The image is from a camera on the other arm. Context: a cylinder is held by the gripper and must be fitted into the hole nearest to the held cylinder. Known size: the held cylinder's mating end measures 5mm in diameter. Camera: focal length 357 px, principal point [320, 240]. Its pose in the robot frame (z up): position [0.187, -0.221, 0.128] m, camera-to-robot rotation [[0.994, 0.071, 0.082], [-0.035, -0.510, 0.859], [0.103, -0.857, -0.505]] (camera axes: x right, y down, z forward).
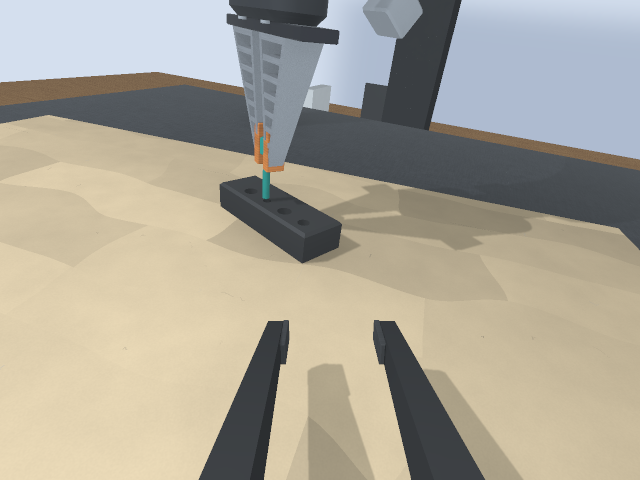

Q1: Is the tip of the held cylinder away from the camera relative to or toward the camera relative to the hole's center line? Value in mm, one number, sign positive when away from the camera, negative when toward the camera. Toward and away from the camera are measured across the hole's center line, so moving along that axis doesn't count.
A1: 0.0
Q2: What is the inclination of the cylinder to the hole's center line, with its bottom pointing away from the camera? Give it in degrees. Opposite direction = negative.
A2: -3.1
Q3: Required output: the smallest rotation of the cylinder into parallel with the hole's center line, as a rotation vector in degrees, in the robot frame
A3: [3, 1, 0]
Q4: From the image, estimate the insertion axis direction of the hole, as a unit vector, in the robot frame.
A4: [0.00, 0.00, -1.00]
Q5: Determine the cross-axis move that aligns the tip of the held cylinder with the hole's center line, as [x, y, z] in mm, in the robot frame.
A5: [0.9, 0.1, 0.0]
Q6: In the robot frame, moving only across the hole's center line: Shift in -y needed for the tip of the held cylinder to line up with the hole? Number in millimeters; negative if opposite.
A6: -0.1
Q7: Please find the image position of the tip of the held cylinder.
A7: [265, 198]
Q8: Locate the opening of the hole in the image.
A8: [267, 200]
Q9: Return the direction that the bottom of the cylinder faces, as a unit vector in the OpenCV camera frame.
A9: [-0.09, 0.88, 0.46]
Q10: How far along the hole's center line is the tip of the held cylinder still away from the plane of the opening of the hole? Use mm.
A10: 1.8 mm
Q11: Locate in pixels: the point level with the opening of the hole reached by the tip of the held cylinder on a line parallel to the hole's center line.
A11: [265, 200]
